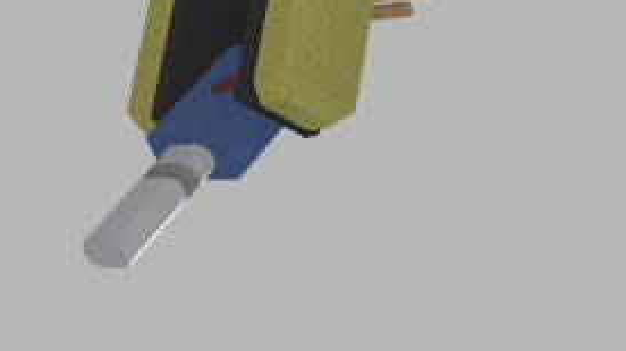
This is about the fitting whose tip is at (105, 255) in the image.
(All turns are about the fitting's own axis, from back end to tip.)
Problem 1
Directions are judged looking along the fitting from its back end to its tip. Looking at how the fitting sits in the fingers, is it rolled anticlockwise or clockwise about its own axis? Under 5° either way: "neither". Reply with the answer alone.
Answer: Anticlockwise
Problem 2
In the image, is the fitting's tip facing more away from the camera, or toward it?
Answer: Toward
